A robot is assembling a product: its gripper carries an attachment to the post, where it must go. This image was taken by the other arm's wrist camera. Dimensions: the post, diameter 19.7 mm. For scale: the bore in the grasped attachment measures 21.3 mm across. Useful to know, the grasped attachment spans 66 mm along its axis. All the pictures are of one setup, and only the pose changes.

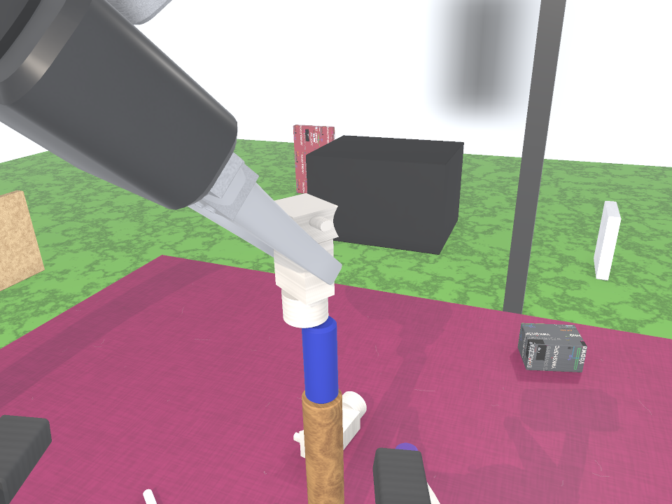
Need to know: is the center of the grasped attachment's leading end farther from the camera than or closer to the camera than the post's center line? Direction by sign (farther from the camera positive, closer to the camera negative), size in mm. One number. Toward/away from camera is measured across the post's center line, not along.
4
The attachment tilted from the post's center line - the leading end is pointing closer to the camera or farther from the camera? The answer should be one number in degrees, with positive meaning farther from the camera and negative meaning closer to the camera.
0.0
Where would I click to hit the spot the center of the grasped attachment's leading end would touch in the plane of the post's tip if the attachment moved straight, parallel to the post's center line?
(306, 318)

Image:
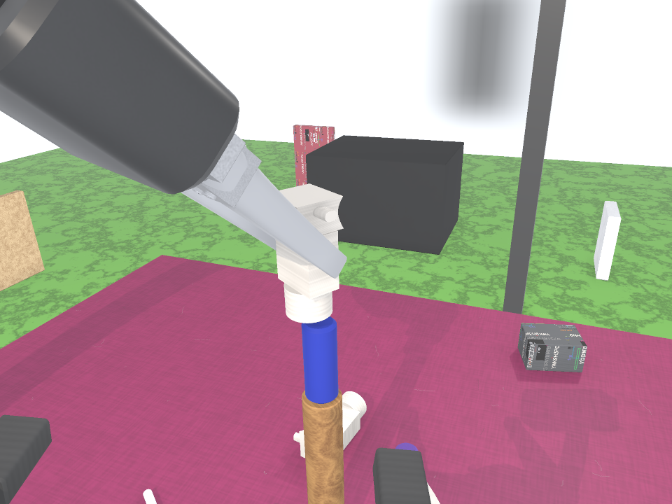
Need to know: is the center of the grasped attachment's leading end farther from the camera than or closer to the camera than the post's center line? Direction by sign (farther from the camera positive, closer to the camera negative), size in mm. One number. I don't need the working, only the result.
-4
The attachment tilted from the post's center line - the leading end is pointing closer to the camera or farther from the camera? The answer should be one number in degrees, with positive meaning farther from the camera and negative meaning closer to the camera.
0.0
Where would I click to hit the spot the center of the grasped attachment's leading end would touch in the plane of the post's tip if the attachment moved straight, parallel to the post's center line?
(309, 325)

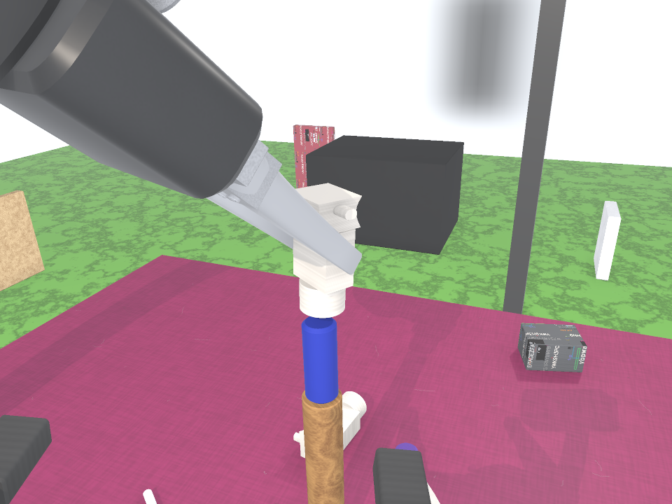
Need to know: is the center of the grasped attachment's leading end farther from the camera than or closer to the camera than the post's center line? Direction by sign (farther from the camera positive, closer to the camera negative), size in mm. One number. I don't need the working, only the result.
4
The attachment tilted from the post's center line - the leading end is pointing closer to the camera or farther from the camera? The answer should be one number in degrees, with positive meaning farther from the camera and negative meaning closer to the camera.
-0.6
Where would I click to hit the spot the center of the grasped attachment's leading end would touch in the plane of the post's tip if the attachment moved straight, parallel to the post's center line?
(322, 317)

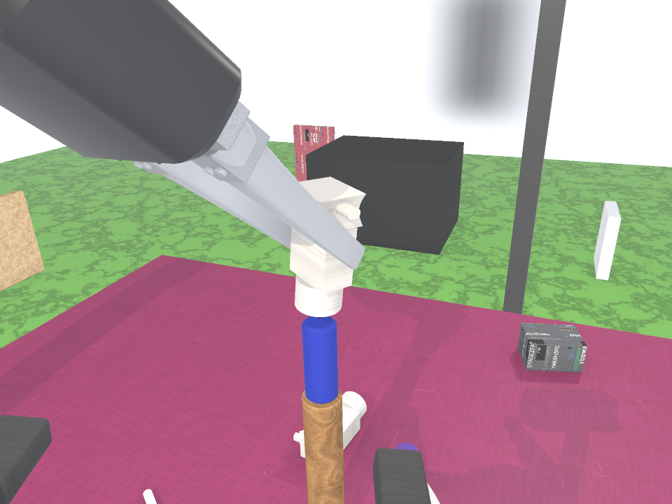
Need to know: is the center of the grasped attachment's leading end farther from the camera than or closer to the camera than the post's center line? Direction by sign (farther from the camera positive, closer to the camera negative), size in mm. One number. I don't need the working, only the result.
-4
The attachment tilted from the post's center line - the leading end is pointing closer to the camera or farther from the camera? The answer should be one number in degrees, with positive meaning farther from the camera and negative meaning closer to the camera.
2.5
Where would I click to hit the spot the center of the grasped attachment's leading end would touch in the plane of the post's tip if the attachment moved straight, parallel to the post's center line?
(319, 324)

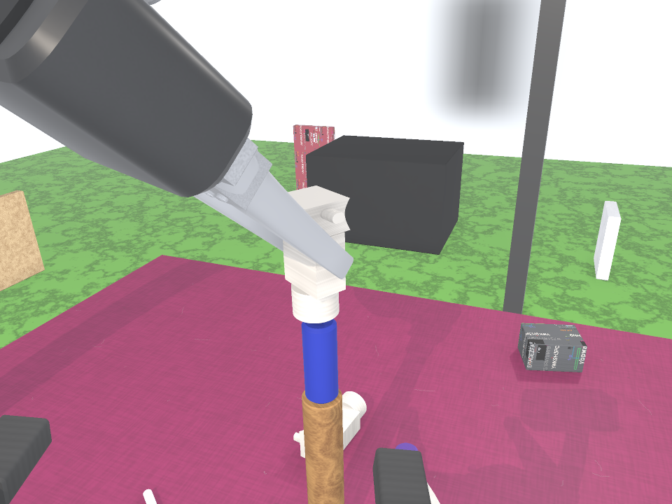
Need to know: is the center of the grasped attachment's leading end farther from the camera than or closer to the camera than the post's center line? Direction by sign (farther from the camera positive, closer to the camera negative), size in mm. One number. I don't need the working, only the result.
-1
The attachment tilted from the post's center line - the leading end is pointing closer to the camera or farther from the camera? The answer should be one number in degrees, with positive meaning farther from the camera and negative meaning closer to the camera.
0.1
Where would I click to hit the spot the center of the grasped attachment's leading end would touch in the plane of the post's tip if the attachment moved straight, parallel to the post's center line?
(316, 322)

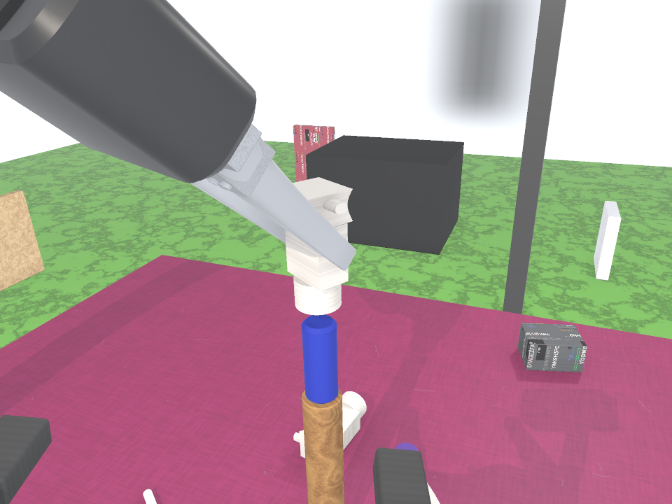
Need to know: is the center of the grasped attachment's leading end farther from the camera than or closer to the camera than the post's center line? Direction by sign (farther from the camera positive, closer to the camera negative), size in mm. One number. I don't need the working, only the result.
0
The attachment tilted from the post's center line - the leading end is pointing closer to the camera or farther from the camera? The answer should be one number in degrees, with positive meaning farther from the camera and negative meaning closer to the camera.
0.0
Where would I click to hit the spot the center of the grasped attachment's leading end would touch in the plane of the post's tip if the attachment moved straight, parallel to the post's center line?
(319, 321)

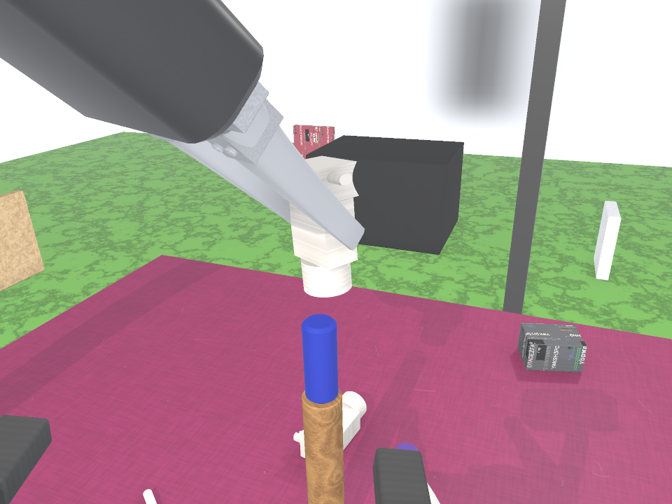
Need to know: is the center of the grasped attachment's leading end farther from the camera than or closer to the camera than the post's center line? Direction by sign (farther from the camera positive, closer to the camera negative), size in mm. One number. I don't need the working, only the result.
-6
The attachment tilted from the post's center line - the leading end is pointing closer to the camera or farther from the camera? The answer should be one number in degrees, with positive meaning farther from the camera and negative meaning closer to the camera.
-3.4
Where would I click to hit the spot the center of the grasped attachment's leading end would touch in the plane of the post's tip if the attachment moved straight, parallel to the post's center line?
(329, 326)

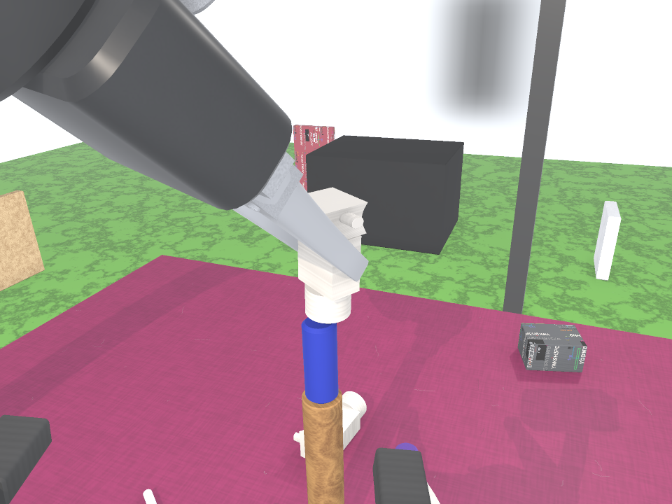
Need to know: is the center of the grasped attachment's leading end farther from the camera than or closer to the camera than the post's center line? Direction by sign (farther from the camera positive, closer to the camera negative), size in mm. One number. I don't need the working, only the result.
2
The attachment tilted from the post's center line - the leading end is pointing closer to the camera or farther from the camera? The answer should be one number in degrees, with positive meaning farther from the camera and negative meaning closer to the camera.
2.1
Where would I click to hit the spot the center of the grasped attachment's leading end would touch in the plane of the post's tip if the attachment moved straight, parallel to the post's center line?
(328, 318)
